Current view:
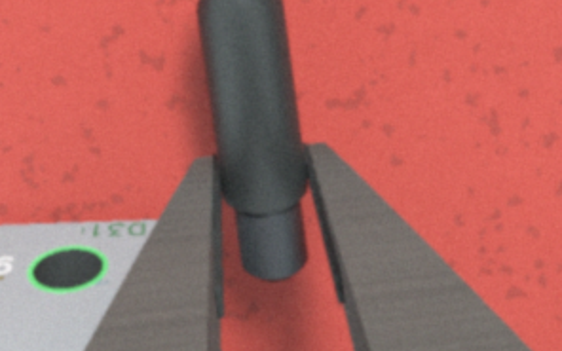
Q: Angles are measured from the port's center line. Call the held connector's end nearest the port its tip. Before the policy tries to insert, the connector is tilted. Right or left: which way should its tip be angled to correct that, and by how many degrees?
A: Left, 6 degrees

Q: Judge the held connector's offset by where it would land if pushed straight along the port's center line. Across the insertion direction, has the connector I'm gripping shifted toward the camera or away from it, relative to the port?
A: It has shifted toward the camera.

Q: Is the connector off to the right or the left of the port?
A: It's off to the right.

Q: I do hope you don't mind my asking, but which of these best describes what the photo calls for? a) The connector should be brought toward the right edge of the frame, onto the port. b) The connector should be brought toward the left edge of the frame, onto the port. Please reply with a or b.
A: b

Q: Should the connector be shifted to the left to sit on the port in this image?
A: Yes
